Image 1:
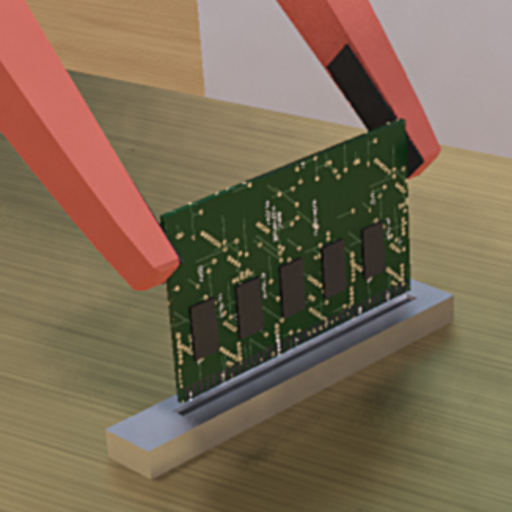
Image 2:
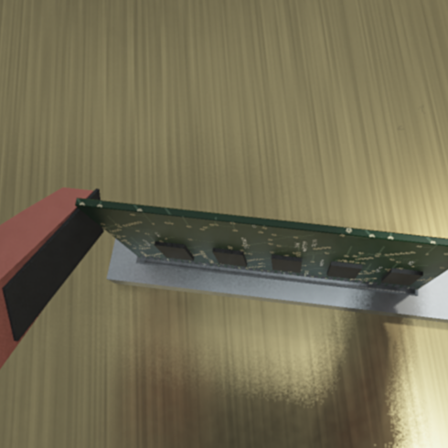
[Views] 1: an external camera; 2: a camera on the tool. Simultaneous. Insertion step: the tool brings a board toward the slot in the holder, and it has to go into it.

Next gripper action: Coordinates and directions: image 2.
It's lined up and straight, so push it straight in.
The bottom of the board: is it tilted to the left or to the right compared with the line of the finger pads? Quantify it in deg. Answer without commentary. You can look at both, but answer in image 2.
Left, 0.7 degrees
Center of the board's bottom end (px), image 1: (300, 343)
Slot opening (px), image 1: (301, 351)
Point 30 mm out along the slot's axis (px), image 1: (294, 241)
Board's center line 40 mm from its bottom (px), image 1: (291, 194)
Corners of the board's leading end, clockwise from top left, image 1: (183, 399), (402, 291), (406, 293), (187, 401)
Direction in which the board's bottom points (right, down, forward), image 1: [0.00, 0.89, 0.46]
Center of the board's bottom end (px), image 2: (276, 270)
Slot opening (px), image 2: (275, 273)
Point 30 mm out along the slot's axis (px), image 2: (273, 248)
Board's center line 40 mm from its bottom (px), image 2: (273, 233)
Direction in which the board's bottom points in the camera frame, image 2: [0.02, 0.32, 0.95]
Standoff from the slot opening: 2.5 mm
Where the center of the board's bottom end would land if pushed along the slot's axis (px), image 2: (276, 272)
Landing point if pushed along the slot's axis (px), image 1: (301, 352)
